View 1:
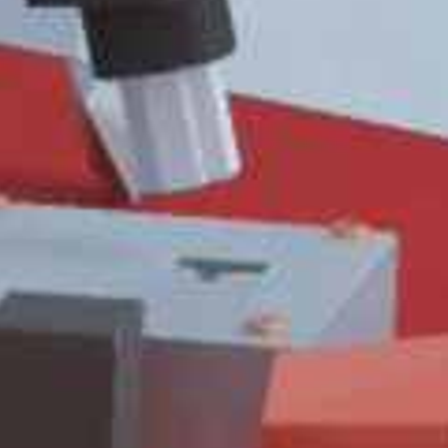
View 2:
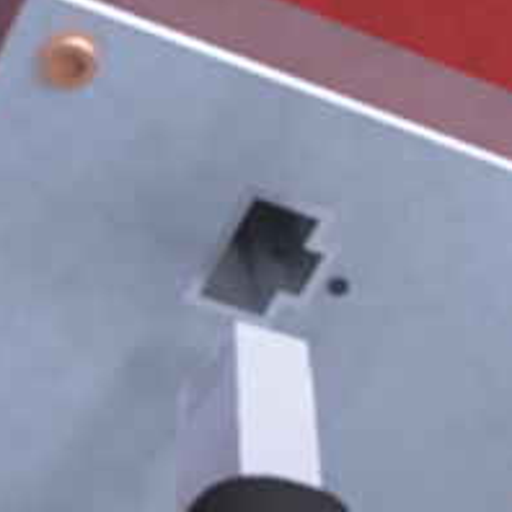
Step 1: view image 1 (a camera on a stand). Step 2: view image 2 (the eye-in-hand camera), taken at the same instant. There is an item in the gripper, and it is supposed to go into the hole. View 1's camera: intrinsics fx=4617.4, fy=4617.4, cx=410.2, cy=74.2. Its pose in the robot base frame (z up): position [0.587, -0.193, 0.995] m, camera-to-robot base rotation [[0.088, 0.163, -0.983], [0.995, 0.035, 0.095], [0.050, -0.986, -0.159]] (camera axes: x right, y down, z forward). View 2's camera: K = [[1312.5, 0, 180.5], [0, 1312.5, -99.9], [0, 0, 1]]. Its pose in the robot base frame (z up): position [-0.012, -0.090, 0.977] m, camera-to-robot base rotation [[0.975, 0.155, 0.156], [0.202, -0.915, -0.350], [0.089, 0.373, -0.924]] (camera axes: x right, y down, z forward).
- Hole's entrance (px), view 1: [220, 265]
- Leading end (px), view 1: [191, 181]
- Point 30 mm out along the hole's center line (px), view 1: [231, 29]
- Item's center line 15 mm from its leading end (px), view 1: [166, 65]
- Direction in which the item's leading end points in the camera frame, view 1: [0.20, 0.97, 0.13]
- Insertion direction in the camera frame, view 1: [-0.05, 0.99, 0.16]
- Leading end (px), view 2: [240, 367]
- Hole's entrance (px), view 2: [258, 257]
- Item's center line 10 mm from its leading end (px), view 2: [244, 475]
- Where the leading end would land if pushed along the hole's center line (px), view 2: [226, 290]
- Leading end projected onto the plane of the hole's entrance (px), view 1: [187, 261]

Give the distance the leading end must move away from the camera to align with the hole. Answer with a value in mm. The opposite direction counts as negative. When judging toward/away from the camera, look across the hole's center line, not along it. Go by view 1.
-2.0

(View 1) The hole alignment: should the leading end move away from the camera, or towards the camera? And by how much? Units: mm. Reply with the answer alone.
2.0 mm towards

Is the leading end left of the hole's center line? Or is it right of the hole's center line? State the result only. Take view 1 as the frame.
Left

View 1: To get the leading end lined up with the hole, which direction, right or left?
Right

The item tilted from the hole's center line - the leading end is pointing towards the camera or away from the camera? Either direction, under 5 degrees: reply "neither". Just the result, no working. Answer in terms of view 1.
neither

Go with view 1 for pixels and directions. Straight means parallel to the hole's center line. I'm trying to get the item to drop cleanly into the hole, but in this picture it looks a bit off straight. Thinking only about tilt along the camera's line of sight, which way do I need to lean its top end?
Toward the camera

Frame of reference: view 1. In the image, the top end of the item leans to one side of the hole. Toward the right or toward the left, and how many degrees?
Toward the left, 14°
